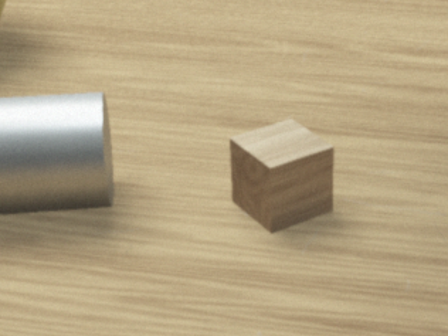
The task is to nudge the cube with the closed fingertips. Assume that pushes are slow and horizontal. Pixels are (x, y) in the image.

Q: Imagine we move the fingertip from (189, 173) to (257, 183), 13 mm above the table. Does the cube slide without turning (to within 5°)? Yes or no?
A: No
